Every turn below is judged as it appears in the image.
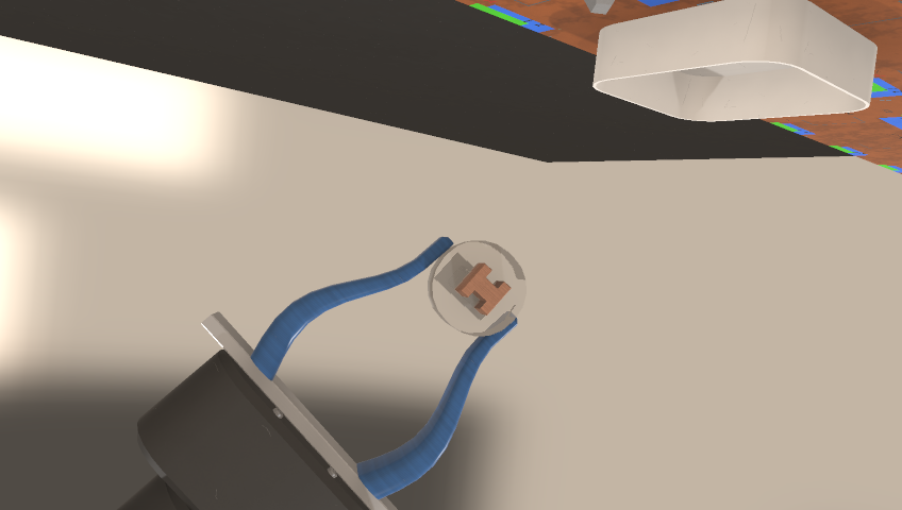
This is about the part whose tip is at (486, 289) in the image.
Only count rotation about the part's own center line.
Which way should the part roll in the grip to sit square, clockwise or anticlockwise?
clockwise
